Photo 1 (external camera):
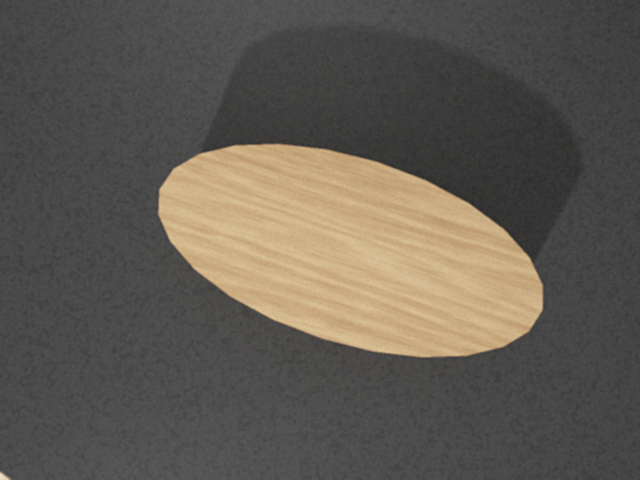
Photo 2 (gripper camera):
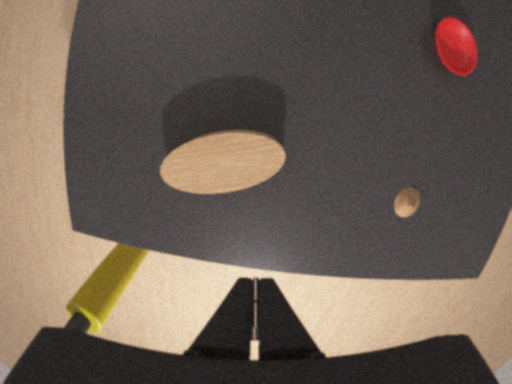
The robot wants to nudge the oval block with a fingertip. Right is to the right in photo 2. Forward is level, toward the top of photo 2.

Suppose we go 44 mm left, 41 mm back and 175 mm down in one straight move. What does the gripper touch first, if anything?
Nothing
